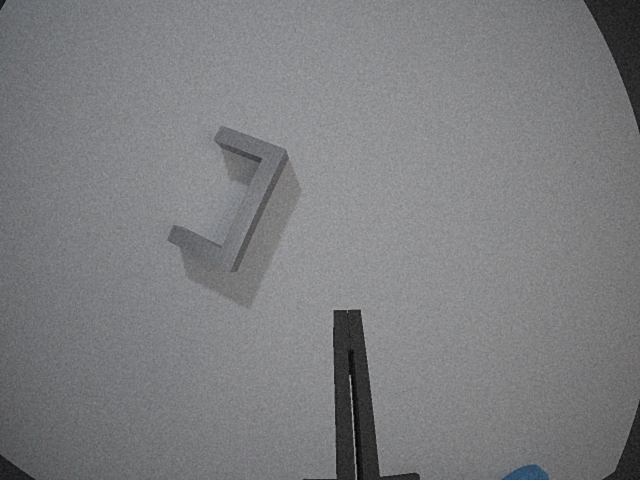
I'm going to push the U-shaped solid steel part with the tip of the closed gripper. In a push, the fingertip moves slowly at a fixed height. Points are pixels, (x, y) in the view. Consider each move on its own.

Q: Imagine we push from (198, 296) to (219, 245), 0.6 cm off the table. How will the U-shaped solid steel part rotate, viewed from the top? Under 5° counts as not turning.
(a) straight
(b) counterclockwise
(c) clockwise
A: a

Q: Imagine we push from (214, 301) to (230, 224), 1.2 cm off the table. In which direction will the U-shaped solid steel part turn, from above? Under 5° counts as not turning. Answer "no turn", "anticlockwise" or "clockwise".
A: no turn
